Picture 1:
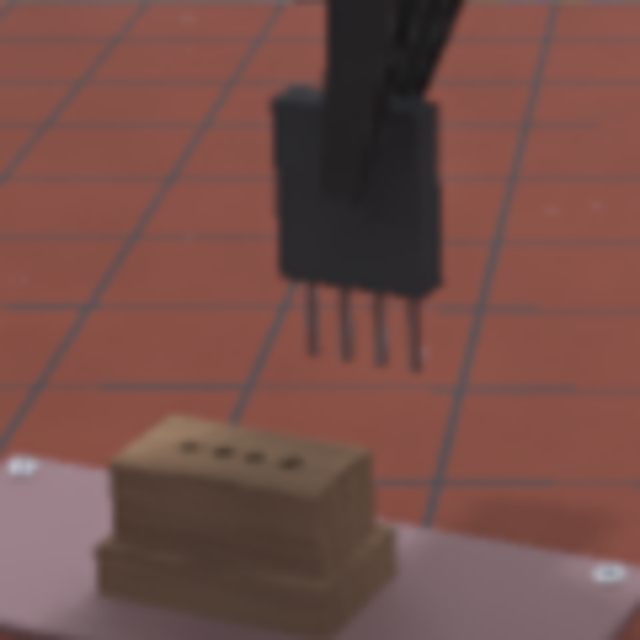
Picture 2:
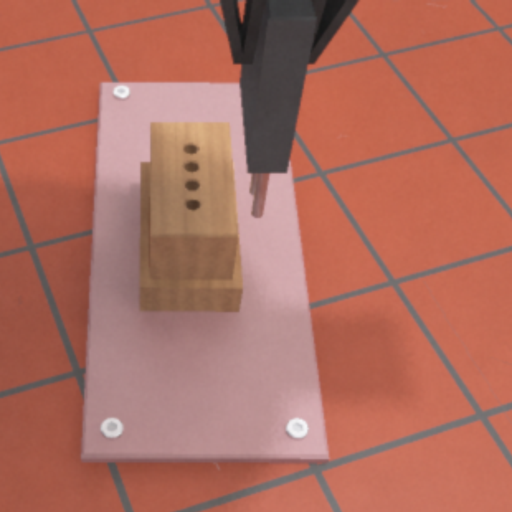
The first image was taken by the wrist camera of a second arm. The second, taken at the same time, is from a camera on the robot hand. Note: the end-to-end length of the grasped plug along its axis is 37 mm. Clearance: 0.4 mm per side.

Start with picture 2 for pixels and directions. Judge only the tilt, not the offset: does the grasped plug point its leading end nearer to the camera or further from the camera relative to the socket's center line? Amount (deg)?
1 degree further

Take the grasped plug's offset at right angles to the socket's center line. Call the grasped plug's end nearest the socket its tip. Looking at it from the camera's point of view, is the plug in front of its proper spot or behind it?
front

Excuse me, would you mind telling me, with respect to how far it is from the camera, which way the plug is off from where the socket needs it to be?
Too near the camera

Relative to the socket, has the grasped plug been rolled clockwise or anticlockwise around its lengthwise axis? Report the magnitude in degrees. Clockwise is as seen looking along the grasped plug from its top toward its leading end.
0 degrees

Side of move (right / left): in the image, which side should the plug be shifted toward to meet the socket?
Left

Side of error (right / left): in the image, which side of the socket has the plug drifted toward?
Right

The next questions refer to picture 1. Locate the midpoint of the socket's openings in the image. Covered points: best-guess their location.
[240, 453]

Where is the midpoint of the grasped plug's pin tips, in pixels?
[364, 361]

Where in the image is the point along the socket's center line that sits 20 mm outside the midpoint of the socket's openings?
[231, 315]

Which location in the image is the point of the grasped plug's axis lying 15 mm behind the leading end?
[360, 257]

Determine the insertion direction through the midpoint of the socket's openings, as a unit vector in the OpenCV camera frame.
[0.02, 0.94, 0.33]

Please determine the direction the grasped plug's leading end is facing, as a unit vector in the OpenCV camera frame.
[0.01, 0.94, 0.34]

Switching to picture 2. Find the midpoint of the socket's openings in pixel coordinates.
[192, 175]

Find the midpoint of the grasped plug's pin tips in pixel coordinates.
[254, 181]

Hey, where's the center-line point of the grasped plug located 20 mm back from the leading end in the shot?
[269, 79]

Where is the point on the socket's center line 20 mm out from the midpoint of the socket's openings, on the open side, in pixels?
[197, 85]

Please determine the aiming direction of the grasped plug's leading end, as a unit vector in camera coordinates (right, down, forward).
[0.00, 0.51, 0.86]

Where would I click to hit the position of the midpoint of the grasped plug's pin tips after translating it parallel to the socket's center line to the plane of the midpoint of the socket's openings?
[246, 229]

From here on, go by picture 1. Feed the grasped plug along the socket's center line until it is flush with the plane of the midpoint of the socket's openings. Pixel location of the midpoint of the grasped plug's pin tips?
[368, 441]

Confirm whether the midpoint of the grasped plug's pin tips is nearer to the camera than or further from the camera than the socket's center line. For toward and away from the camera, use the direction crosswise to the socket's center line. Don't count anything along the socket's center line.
further

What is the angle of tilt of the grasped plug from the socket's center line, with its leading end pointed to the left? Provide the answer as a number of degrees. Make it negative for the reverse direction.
0
